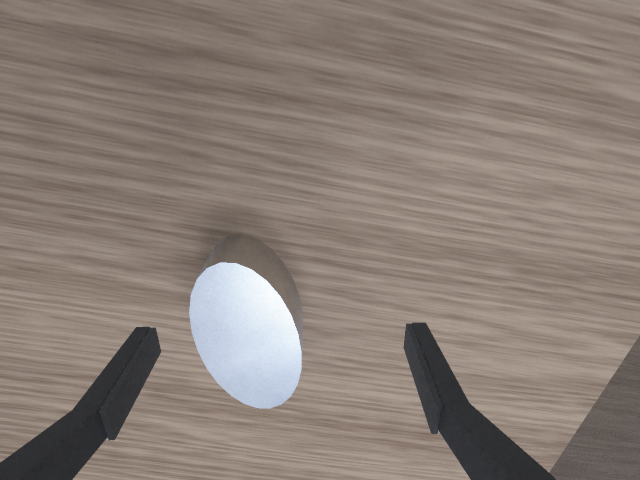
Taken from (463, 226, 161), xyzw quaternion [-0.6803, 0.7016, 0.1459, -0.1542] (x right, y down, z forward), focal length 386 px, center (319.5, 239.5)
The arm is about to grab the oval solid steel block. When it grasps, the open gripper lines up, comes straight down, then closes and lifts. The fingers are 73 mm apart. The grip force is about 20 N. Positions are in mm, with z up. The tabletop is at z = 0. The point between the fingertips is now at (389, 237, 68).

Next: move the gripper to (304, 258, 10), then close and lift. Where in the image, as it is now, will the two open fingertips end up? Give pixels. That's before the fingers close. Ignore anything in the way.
(191, 398) and (330, 395)

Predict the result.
The fingers miss it, and close on air.

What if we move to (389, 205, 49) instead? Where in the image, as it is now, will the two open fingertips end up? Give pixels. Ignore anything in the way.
(274, 299) and (486, 296)

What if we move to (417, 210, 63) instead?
(246, 244) and (505, 241)

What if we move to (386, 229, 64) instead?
(192, 336) and (426, 332)
